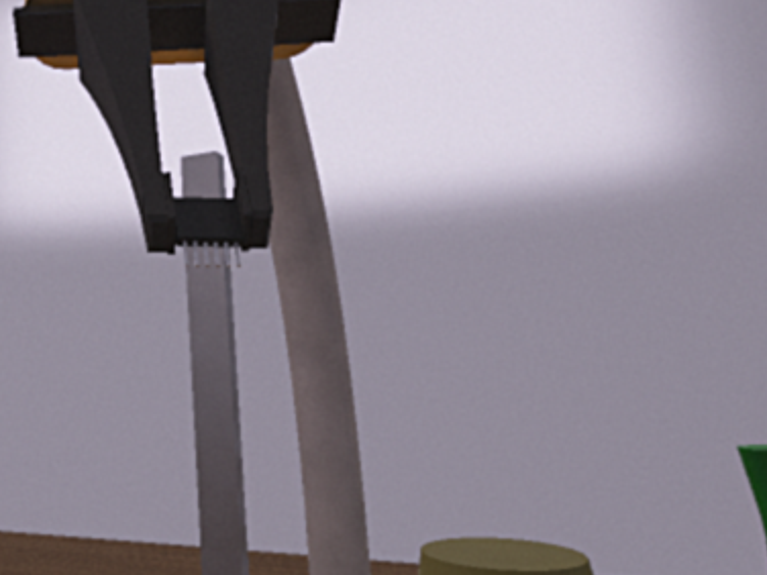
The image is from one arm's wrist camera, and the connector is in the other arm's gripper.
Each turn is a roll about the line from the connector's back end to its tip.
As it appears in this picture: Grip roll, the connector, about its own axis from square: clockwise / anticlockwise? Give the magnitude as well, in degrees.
clockwise, 5°

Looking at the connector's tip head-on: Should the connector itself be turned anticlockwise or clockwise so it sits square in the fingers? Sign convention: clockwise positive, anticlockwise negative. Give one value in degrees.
-5
